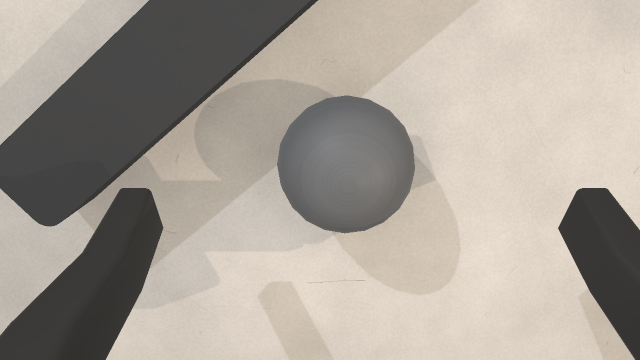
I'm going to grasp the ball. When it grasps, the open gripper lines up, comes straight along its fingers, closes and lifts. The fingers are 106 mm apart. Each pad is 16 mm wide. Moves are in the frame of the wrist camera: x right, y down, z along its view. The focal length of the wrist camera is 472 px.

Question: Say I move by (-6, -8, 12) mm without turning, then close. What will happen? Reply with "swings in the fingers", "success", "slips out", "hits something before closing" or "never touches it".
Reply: success

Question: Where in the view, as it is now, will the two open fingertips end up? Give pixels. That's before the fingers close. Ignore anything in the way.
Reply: (152, 178) and (524, 178)
